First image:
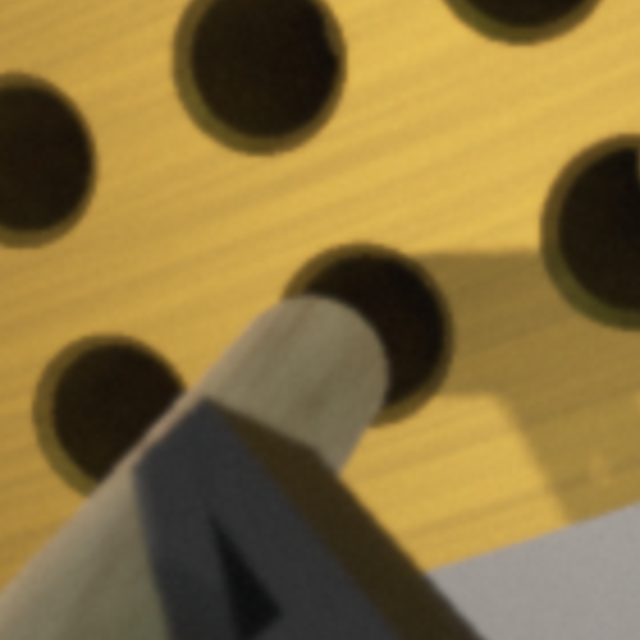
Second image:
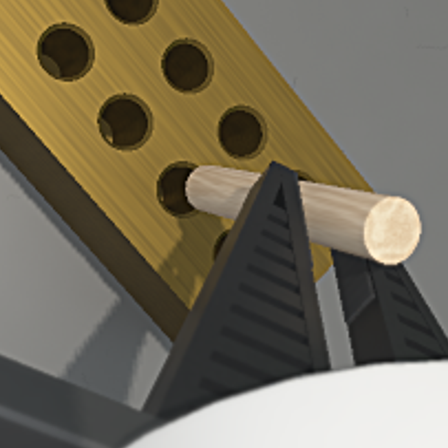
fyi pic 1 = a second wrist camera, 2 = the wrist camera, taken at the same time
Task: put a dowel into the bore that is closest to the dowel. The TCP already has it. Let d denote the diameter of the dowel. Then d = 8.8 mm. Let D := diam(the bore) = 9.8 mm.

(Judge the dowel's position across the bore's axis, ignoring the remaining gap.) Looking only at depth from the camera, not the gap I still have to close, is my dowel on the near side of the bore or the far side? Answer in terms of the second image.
It's on the far side.

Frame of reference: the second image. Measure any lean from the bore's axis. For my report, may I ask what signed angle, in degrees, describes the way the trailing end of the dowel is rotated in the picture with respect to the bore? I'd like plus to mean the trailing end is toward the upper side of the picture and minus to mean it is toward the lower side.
-9°
